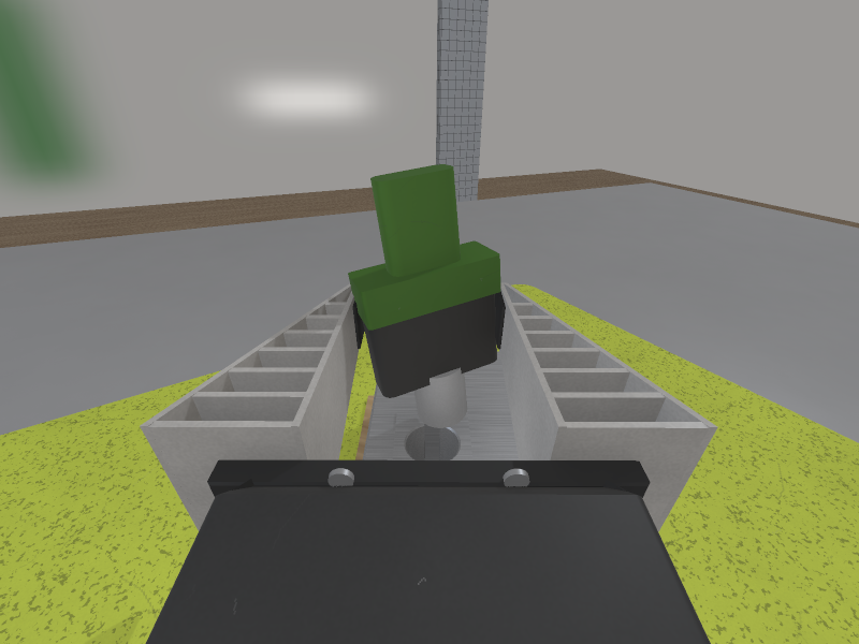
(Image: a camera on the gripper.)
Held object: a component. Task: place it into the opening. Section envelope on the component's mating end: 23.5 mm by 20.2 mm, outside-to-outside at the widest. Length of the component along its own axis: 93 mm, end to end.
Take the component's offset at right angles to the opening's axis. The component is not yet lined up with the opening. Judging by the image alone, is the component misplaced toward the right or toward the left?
Toward the right
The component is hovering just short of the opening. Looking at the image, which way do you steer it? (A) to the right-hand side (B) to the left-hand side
B
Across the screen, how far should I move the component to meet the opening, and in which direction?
3.9 mm to the left
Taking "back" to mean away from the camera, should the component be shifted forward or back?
forward
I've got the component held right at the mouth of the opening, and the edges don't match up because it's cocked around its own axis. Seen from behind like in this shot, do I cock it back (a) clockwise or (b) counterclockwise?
a
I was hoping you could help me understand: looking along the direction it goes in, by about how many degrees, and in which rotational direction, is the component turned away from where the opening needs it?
23° counterclockwise
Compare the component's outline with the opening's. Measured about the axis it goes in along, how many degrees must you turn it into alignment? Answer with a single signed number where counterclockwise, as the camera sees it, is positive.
-23 degrees
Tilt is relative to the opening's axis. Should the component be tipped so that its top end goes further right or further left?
right
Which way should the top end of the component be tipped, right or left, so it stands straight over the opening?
It should be tipped right.
